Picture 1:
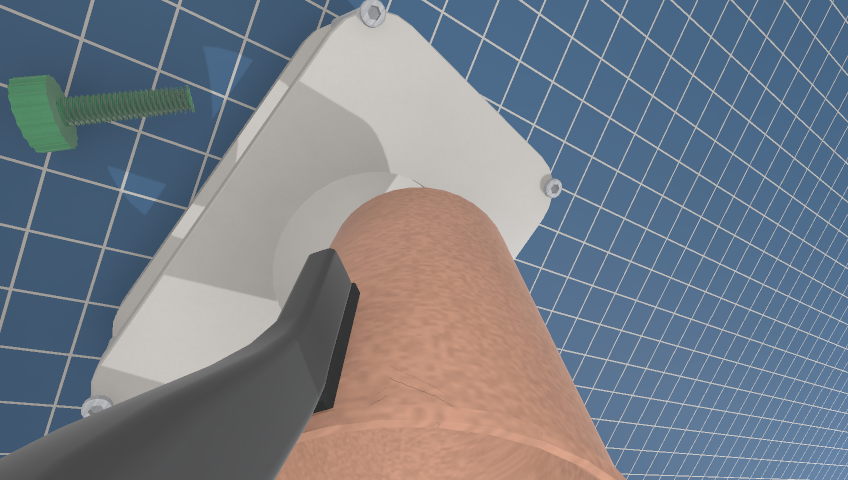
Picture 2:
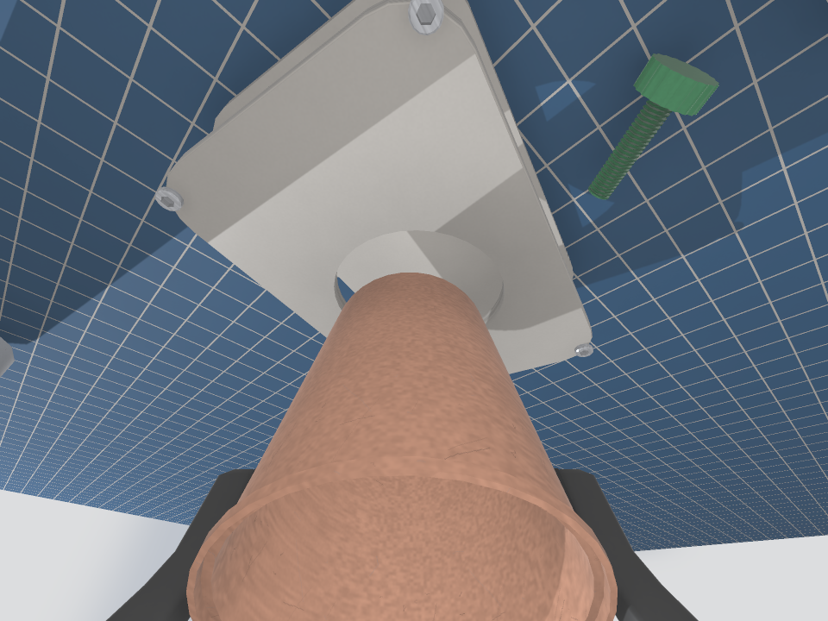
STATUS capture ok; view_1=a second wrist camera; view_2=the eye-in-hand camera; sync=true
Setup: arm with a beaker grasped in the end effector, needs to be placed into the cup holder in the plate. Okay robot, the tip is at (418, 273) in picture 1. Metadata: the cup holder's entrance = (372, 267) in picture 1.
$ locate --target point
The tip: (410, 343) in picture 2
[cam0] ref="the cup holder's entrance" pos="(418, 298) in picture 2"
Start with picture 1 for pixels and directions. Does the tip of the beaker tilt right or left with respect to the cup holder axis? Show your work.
Tip at (418, 273)
50 mm back along its center line: (416, 399)
If it were straight, that would be at (520, 364)
The difference has a component of 95.0 px left
At about 4.63 px/mm, that's 95.0 / 4.63 = 20.5 mm
Its tail end leans asin(20.5 / 50) = 24° that way, so its tip points right
Final answer: Right
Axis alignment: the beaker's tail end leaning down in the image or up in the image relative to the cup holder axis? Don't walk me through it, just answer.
Down
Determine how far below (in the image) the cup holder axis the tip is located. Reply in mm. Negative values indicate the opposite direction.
-1.1
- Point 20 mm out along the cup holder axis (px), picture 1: (395, 293)
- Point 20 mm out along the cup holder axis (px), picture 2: (416, 345)
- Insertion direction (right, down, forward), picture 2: [0.05, -0.77, 0.64]
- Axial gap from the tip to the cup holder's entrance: 12.5 mm
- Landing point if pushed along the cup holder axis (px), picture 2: (412, 316)
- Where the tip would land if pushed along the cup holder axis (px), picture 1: (402, 258)
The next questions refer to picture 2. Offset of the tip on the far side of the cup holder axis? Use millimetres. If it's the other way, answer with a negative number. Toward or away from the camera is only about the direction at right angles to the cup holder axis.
10.0
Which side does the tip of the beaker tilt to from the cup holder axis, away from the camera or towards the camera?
Away
